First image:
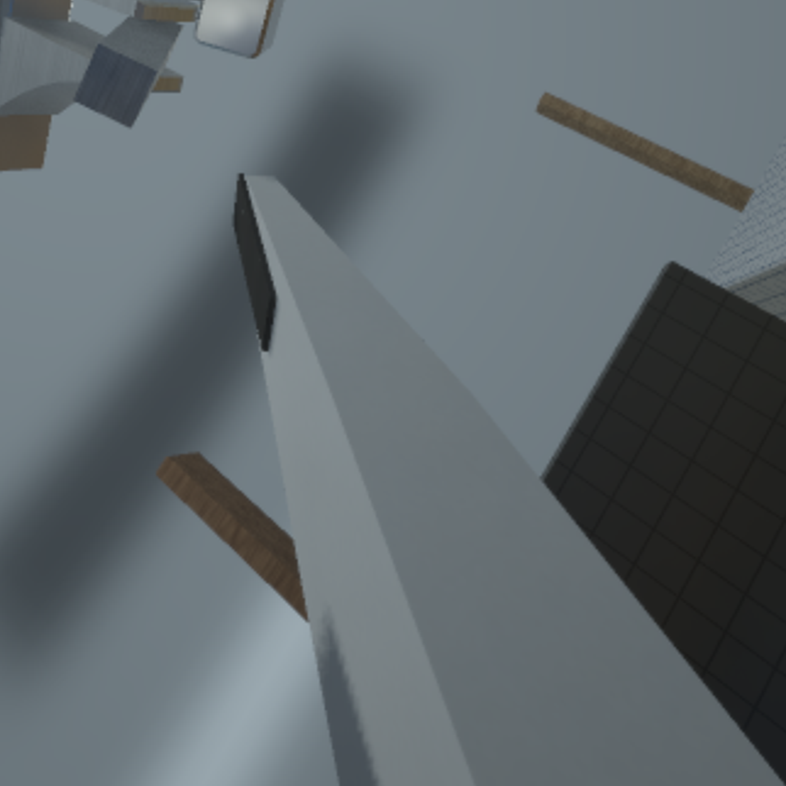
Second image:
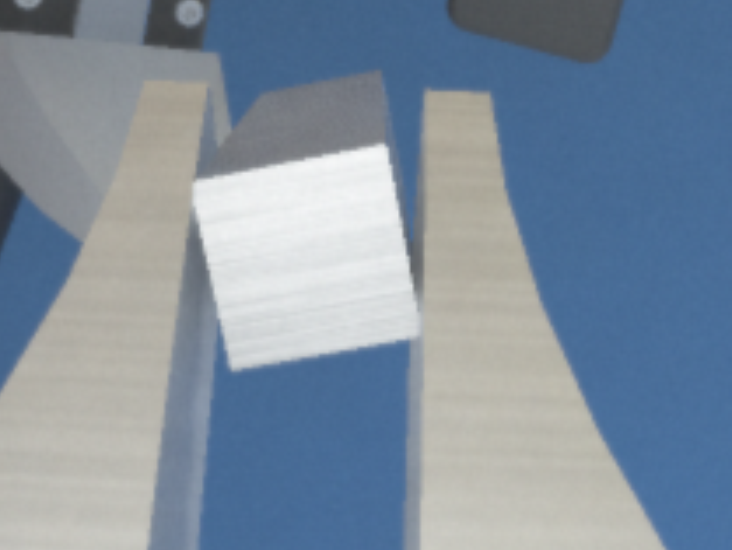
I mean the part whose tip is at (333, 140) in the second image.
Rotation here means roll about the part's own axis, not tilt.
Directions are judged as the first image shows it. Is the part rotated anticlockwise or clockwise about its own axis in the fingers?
clockwise
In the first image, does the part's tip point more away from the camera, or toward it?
toward
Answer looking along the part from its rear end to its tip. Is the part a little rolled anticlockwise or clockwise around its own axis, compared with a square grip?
anticlockwise
